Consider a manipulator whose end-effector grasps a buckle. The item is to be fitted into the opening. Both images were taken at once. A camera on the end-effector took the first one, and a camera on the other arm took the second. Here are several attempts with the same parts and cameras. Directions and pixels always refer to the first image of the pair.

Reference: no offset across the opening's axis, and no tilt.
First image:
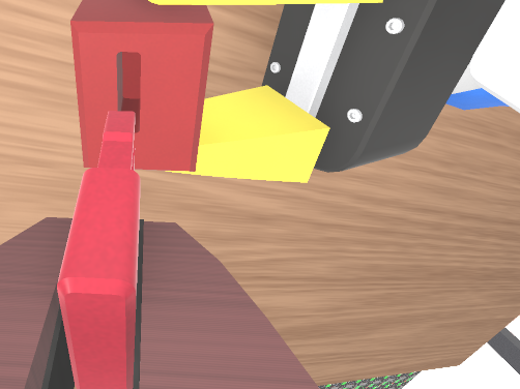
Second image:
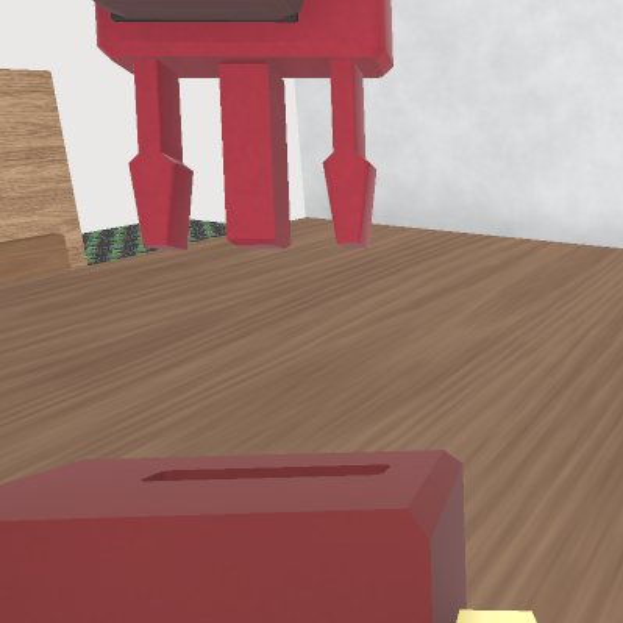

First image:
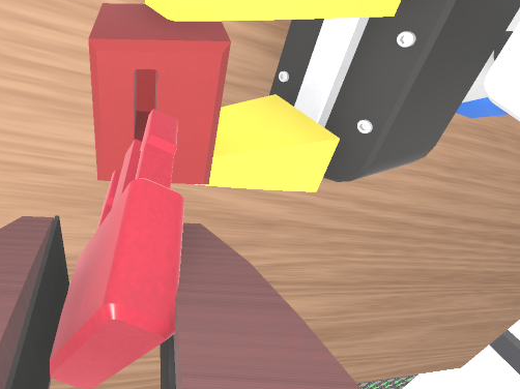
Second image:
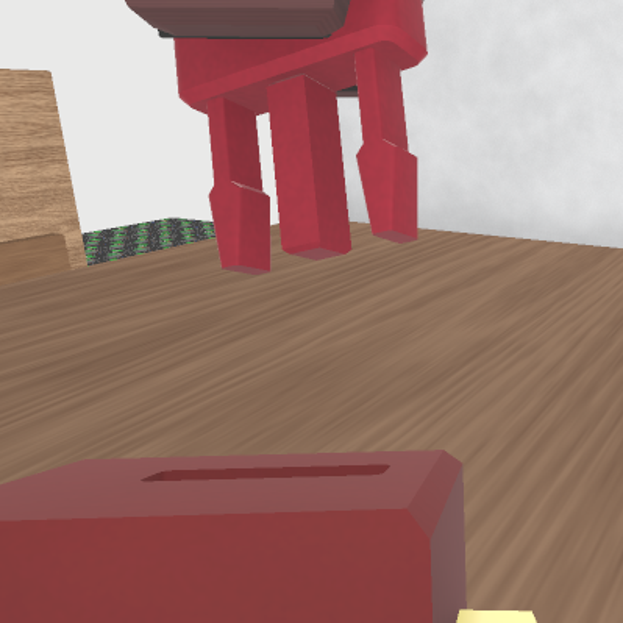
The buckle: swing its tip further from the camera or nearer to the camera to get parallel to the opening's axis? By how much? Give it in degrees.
5° further

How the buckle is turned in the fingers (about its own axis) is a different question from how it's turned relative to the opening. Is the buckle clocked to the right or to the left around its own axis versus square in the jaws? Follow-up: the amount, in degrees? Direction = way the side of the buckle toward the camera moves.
23° right

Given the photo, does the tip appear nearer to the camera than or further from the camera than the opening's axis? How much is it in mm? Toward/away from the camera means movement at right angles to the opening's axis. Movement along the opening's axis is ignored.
5.7 mm nearer

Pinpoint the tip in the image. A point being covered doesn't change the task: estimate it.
[142, 149]

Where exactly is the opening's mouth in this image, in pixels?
[144, 110]

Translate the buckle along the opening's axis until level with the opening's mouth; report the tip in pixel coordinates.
[144, 91]
